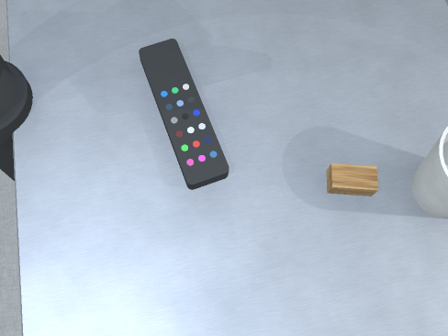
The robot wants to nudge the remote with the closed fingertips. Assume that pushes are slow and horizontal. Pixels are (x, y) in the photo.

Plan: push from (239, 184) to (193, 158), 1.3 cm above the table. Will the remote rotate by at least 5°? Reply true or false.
true
